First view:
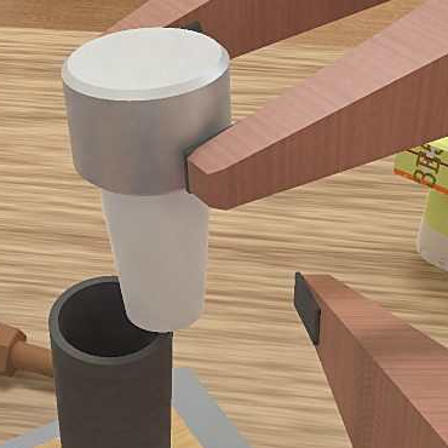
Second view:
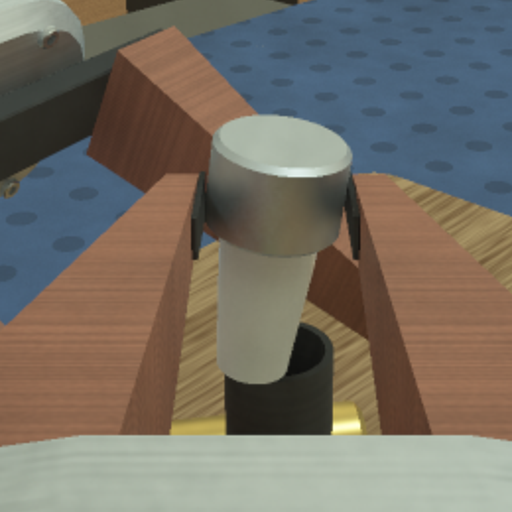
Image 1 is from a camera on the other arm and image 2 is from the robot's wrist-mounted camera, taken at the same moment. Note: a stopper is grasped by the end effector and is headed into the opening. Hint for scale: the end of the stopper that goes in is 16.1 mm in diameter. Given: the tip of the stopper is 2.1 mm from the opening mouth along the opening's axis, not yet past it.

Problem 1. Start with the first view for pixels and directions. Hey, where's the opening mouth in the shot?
(110, 317)

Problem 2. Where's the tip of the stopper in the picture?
(165, 306)

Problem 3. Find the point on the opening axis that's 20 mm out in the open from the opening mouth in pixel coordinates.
(106, 221)

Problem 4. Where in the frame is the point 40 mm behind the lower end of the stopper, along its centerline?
(145, 73)

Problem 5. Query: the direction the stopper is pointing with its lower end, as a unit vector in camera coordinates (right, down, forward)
[0.09, 0.83, 0.55]

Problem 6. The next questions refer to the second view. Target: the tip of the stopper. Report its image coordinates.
(251, 362)

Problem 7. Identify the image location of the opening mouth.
(278, 349)

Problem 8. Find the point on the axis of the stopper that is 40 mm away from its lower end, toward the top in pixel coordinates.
(281, 154)

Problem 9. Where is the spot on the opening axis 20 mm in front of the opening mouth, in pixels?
(278, 251)

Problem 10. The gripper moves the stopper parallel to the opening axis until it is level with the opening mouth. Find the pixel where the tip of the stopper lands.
(251, 372)

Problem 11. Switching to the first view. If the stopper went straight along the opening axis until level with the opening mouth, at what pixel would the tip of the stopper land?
(164, 316)

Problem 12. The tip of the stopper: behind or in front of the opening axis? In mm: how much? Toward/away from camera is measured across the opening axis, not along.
Behind, 0.2 mm

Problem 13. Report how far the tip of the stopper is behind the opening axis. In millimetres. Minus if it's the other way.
+0.2

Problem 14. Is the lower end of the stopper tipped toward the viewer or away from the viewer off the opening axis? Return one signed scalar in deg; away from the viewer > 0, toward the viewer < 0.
-6

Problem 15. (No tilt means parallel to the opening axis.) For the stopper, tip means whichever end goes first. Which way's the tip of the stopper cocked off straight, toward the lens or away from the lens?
Toward

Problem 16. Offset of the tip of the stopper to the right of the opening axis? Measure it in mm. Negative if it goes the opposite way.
+8.6

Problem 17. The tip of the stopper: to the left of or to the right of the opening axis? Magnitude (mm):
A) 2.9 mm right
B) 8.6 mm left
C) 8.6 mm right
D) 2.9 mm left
C

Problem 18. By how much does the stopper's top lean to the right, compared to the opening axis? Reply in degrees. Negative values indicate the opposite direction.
-4

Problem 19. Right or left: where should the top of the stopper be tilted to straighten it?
right
